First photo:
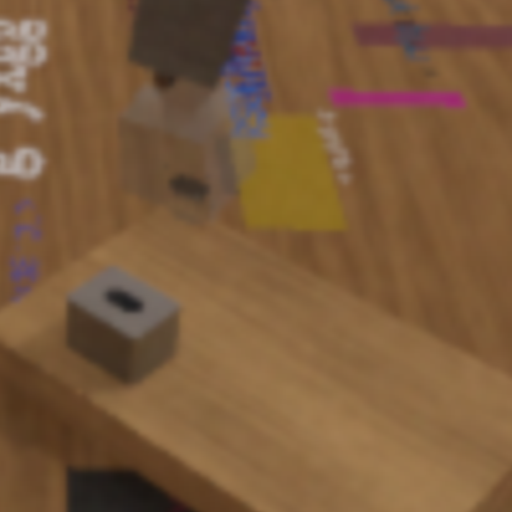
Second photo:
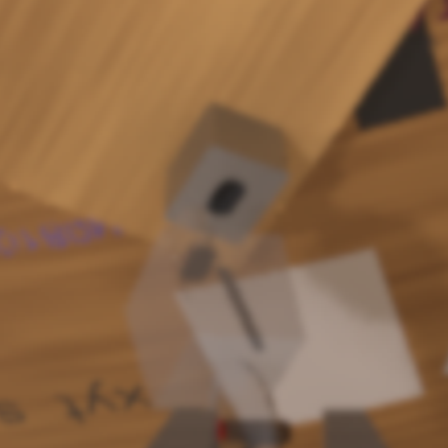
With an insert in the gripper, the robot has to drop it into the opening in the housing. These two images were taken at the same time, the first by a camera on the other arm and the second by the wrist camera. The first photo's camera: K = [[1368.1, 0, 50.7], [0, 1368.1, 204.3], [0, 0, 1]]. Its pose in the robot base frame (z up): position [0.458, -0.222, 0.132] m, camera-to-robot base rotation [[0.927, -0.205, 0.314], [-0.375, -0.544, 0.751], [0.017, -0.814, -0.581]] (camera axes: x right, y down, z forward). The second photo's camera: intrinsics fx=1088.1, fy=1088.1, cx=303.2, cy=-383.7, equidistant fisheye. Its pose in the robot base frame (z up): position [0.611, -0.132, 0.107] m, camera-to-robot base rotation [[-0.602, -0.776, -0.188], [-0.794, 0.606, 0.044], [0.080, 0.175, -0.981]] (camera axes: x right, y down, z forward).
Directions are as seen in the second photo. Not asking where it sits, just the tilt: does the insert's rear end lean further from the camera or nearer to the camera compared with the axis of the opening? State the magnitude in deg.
further, 6°
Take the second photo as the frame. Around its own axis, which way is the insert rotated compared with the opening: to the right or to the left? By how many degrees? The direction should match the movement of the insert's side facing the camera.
left, 8°
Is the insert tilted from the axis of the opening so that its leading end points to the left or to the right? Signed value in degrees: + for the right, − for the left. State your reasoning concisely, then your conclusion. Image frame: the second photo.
Leading end at x=188, y=224
30 mm back along its center line: x=245, y=434
If it were straight, that would be at x=187, y=421
The difference has a component of 57.6 px to the right
At about 10.51 px/mm, that's 57.6 / 10.51 = 5.5 mm
Its rear end leans asin(5.5 / 30) = 11° that way, so its leading end points to the left
Final answer: -11
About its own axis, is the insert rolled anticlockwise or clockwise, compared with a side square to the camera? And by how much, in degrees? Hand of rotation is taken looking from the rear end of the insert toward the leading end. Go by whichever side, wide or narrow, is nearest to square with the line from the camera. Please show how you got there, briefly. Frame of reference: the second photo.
Across its leading end, its midline runs from x=174, y=223 to x=201, y=226
Square to the camera, that would run from x=174, y=227 to x=202, y=221
So it's rolled about 27° clockwise
Final answer: clockwise, 27°
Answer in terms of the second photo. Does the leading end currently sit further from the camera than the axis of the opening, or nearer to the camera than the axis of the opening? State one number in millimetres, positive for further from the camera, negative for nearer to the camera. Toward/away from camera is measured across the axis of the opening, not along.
-8.9
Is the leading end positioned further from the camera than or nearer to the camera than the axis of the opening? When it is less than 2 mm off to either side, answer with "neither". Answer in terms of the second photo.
nearer
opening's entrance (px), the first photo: x=123, y=300
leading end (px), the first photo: x=192, y=216
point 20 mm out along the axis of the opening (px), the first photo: x=130, y=197
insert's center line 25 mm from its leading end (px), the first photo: x=180, y=90
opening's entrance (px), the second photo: x=225, y=197
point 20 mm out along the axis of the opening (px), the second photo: x=229, y=302
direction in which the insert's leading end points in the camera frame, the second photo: [-0.26, -0.28, 0.92]
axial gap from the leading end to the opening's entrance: 15.4 mm
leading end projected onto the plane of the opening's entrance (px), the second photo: x=189, y=146
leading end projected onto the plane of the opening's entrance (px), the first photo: x=185, y=294
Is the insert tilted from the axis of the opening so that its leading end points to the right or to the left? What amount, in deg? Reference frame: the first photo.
right, 8°
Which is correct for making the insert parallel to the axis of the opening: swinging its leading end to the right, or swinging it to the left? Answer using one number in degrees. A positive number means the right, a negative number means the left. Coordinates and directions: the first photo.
-8
